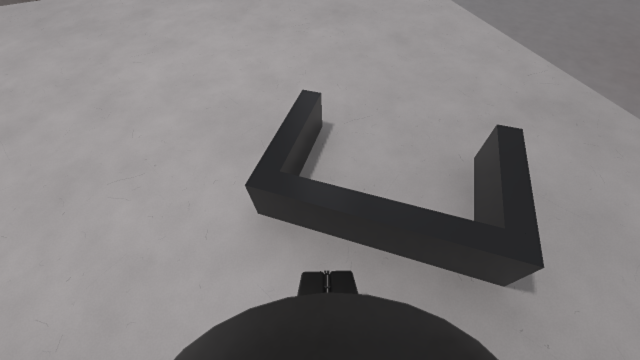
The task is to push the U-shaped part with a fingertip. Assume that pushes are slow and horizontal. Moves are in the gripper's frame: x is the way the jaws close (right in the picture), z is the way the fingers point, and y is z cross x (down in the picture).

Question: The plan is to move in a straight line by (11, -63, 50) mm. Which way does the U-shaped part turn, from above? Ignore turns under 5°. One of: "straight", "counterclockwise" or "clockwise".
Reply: clockwise

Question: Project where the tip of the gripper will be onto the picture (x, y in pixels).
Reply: (338, 155)

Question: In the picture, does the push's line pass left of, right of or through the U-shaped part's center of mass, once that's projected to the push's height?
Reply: Left of it

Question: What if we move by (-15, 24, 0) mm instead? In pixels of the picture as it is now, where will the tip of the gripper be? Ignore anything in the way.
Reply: (298, 332)

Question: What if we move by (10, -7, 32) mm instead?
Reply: (343, 247)
